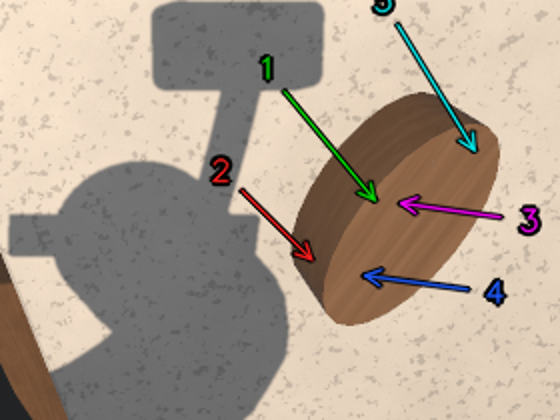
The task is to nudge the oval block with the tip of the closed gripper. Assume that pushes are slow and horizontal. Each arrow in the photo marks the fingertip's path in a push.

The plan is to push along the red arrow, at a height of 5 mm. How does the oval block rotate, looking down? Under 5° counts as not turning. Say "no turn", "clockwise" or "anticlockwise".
anticlockwise
